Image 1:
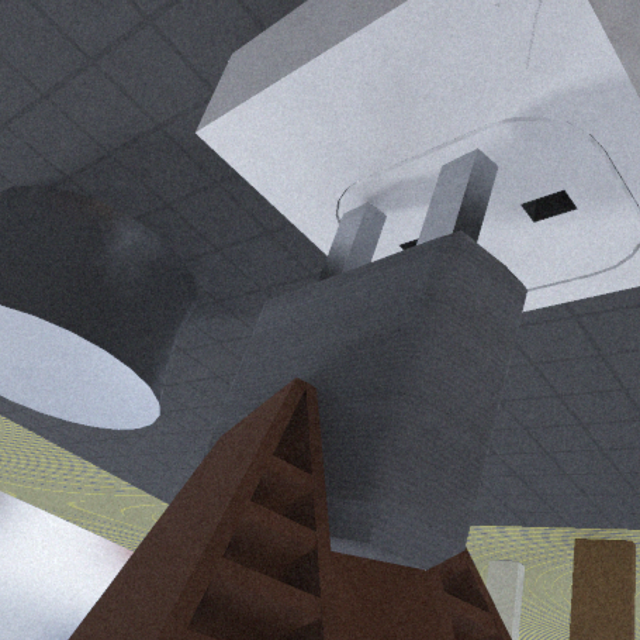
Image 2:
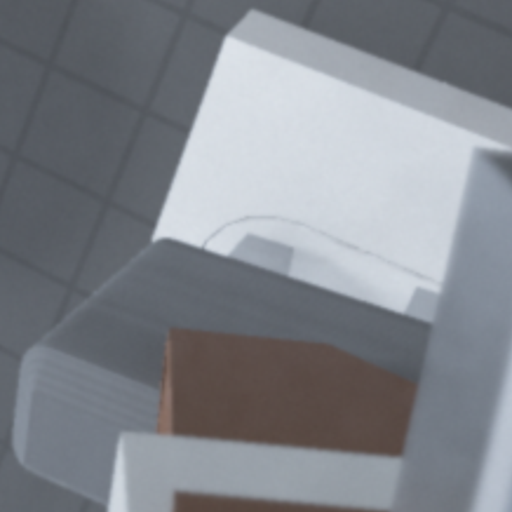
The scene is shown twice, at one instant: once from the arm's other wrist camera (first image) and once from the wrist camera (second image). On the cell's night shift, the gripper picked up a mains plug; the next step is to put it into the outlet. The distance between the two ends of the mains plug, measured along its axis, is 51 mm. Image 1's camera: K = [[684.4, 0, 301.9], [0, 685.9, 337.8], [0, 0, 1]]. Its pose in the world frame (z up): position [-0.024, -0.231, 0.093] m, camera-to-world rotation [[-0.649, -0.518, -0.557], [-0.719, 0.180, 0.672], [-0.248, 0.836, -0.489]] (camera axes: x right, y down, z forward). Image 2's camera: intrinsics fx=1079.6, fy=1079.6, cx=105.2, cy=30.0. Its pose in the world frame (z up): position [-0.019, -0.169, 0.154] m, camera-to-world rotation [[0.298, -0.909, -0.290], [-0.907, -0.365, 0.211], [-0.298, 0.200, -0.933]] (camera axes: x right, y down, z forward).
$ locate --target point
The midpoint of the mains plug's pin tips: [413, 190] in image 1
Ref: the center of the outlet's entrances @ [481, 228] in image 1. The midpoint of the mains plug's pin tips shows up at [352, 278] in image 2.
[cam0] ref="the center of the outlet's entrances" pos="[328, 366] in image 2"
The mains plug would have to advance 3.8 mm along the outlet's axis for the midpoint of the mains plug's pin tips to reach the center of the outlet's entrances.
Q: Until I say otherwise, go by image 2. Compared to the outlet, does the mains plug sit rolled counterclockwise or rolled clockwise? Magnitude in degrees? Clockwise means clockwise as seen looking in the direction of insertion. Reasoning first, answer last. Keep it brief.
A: Across its tip, its midline runs from [246, 245] to [466, 315]
Matched to the outlet, that would run from [251, 227] to [459, 333]
So it's rolled about 10° counterclockwise
Final answer: counterclockwise, 10 degrees

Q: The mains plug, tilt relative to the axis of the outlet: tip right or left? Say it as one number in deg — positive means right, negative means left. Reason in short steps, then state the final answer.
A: Tip at [352, 278]
10 mm back along its center line: [331, 311]
If it were straight, that would be at [344, 314]
The difference has a component of 13.3 px left
At about 8.76 px/mm, that's 13.3 / 8.76 = 1.5 mm
Its back end leans asin(1.5 / 10) = 9° that way, so its tip points right
Final answer: 9

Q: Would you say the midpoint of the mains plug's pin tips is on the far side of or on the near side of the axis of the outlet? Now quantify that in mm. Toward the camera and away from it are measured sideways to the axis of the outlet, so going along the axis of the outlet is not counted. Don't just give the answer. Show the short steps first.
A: Image 2: tip at [352, 278], outlet at [328, 366]
Image 1: tip at [413, 190], outlet at [481, 228]
Let g be the gap along the axis, d the offset away from image 2's camera, and s the offset to the right in image 2
s ≈ 0.6 mm
In image 2 it looks -11.1 mm out along the axis: 0.49 g + 0.87 d = -11.1
In image 1 it looks -4.3 mm out along the axis: 0.75 g + 0.46 d - 0.47 s = -4.3
Solving: g = 3.8 mm, d = -14.9 mm
Final answer: near side, 14.9 mm
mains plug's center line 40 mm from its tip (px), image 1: [325, 450]
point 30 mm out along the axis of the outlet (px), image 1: [454, 397]
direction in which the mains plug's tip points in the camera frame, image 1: [0.33, -0.87, 0.36]
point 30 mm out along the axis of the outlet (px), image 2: [299, 503]
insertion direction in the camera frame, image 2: [0.30, -0.20, 0.93]
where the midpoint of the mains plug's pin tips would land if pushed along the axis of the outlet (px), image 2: [354, 266]
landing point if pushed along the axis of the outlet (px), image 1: [417, 171]
